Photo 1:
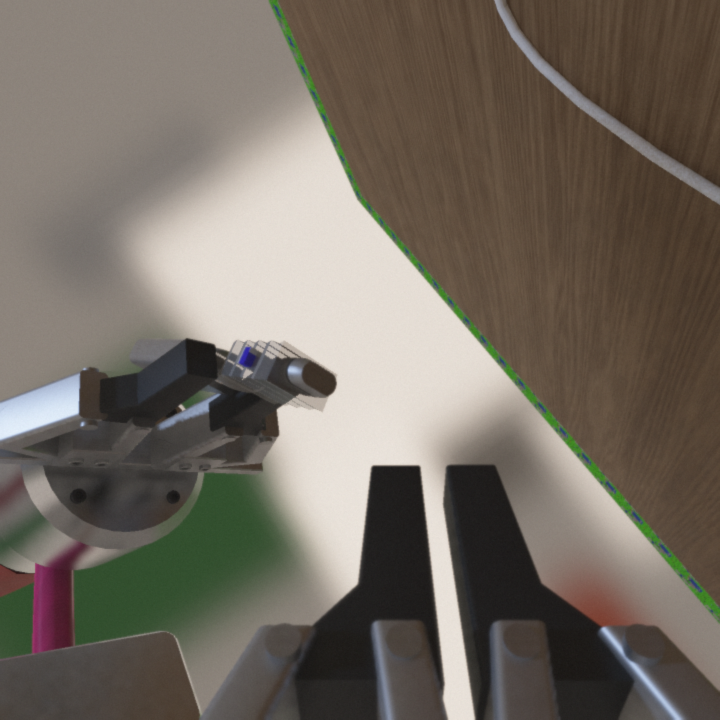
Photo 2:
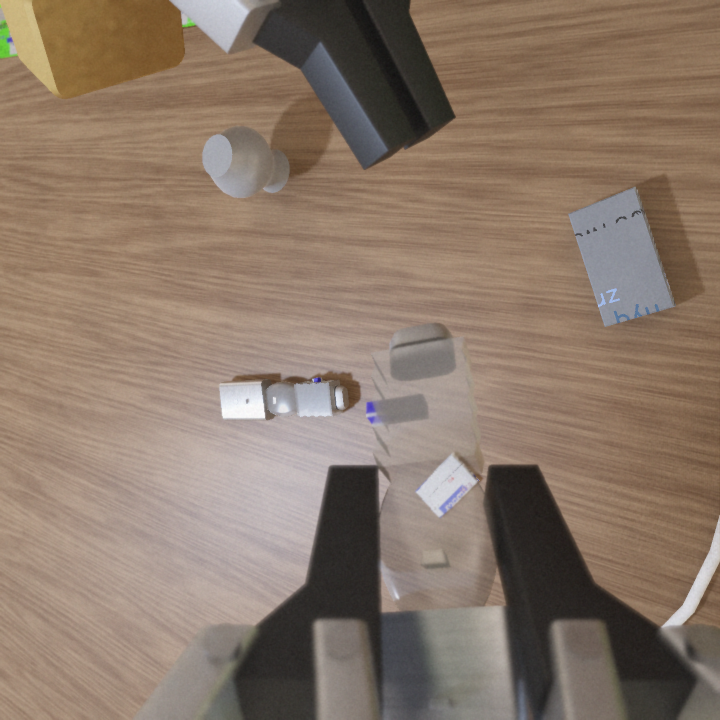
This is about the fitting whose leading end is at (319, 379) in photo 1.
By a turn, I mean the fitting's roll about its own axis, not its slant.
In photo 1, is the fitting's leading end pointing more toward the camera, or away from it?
toward

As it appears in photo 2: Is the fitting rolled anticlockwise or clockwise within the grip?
anticlockwise

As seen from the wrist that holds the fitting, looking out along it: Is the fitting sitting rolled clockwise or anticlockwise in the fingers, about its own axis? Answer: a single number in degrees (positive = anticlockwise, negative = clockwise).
17
